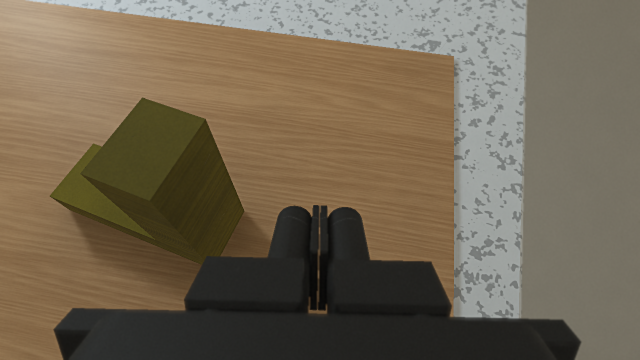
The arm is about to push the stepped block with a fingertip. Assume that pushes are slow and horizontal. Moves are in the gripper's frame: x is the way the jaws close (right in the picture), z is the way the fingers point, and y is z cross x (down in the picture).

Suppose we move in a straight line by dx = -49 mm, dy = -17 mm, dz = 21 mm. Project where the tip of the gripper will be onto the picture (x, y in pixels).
[179, 154]

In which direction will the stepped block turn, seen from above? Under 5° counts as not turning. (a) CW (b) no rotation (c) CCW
c
